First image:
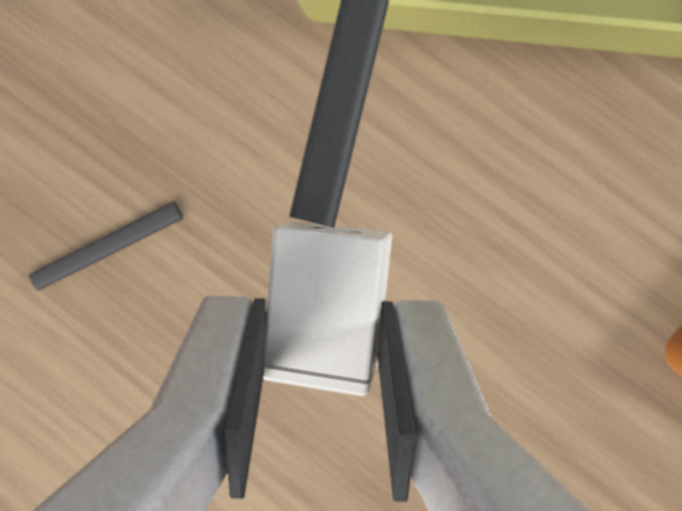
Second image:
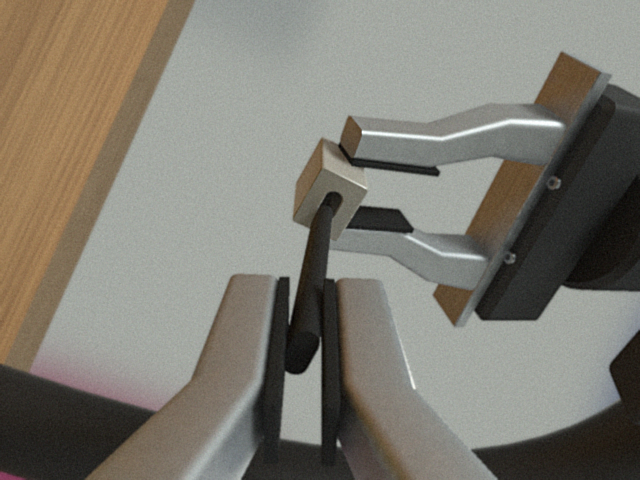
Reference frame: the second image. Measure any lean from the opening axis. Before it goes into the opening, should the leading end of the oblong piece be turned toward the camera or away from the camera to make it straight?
toward
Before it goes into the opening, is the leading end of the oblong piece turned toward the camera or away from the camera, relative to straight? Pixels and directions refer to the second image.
away
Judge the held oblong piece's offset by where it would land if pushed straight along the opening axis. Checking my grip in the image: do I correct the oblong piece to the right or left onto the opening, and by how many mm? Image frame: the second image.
Right, 2.6 mm
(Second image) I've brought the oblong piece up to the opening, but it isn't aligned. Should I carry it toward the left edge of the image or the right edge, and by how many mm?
The right edge, 2.6 mm
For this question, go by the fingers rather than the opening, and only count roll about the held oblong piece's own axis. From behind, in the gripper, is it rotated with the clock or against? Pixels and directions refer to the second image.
with
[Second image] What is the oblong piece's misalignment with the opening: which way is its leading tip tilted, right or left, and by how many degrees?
Right, 3 degrees
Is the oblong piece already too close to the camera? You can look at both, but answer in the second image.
No
